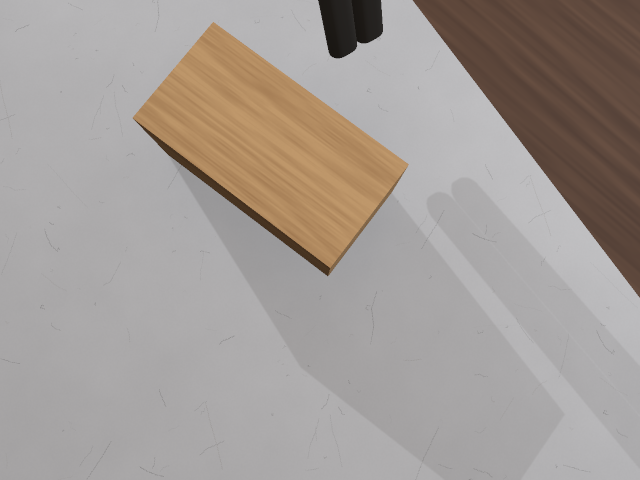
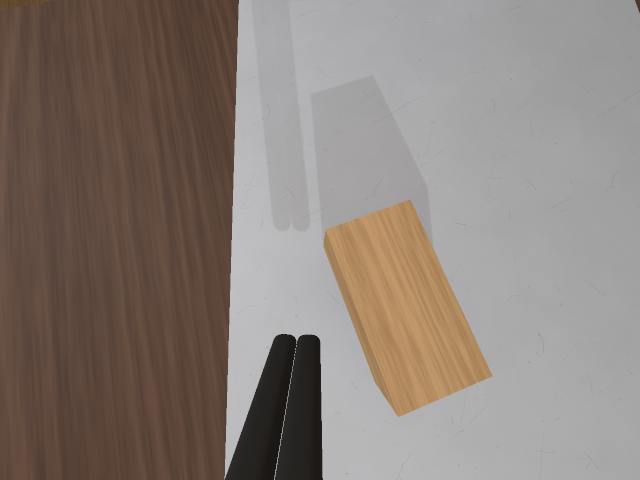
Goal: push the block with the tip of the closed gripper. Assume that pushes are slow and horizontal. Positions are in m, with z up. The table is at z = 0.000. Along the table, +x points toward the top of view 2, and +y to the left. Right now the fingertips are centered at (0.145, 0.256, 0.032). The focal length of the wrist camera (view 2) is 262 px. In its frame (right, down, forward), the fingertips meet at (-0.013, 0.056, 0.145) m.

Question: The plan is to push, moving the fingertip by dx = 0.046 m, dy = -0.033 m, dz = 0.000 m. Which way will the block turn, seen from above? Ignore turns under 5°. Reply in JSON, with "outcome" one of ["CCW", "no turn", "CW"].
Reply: {"outcome": "CW"}

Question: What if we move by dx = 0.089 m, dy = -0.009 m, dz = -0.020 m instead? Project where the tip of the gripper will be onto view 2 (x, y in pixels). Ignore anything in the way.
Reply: (314, 200)

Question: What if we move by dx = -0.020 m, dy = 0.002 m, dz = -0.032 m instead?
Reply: (296, 365)

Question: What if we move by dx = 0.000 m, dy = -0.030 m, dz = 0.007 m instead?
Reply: (353, 342)

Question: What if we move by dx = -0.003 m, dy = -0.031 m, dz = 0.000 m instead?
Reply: (352, 346)

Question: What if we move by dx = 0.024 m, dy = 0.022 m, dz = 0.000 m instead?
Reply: (259, 297)

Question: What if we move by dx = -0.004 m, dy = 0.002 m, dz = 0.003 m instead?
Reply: (292, 350)
